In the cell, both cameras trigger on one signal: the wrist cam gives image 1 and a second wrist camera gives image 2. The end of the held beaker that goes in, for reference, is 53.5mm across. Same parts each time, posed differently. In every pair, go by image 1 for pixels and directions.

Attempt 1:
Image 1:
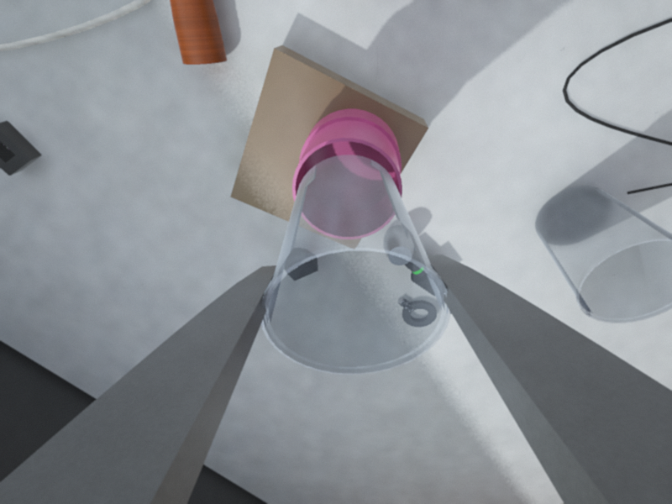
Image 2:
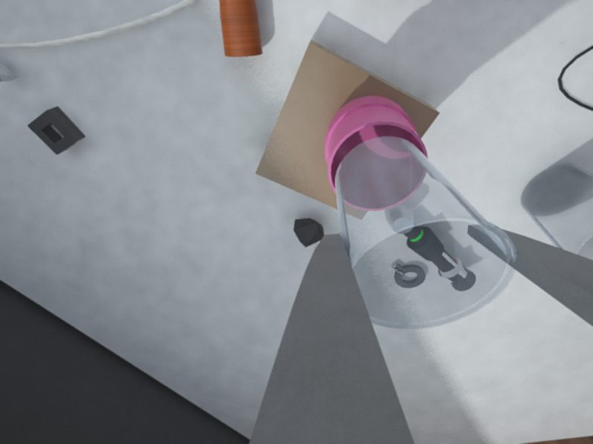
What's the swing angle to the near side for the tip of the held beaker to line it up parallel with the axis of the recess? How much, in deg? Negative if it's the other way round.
-2.6
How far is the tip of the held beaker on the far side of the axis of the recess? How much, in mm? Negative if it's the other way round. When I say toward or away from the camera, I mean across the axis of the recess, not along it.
1.5
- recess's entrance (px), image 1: [346, 193]
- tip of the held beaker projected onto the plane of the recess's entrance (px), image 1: [347, 196]
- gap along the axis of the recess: 8.5 mm

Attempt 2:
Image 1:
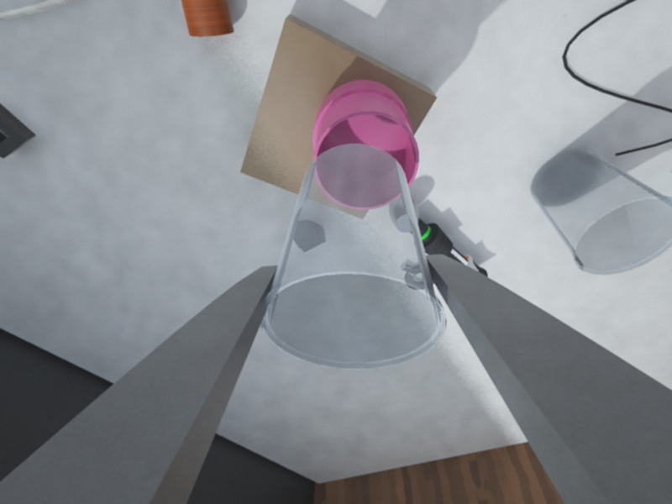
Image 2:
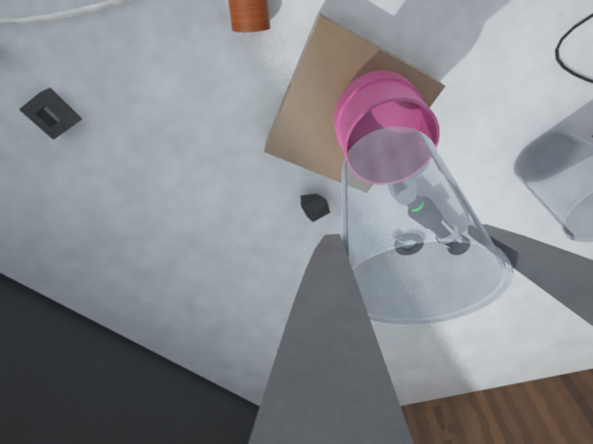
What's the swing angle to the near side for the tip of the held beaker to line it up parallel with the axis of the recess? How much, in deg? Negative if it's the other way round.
-6.3
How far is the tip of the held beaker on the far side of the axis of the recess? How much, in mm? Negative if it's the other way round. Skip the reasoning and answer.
0.5
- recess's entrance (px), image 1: [365, 165]
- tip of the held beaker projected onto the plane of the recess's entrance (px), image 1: [352, 167]
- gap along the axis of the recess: 26.1 mm
